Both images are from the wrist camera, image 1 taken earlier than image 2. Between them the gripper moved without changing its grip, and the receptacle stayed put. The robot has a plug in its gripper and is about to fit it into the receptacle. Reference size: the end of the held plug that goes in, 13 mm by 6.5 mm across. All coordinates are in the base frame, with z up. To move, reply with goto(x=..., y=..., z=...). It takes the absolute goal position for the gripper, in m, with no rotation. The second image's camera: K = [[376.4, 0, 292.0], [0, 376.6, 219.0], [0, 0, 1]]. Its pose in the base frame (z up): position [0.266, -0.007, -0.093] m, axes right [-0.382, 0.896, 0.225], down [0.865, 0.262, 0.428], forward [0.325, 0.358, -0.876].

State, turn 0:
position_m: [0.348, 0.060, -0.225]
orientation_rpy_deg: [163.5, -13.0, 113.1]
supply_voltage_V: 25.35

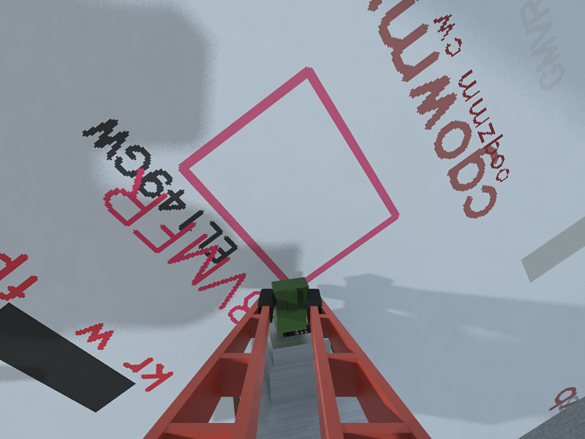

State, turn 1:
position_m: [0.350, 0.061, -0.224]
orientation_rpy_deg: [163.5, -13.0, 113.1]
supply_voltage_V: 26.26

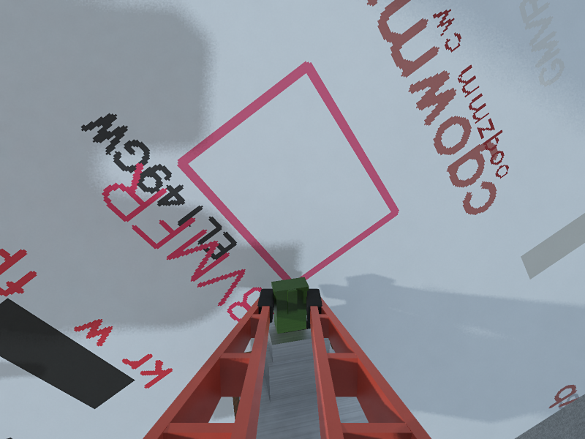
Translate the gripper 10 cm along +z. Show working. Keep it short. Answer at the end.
Now at [0.350, 0.061, -0.224]
Move by [0.000, 0.000, 0.100]
x: 0.350 + 0.000 = 0.350
y: 0.061 + 0.000 = 0.061
z: -0.224 + 0.100 = -0.124
Final answer: goto(x=0.350, y=0.061, z=-0.124)
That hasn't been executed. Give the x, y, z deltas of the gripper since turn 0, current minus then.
[0.002, 0.001, 0.001]
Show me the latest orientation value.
[163.5, -13.0, 113.1]
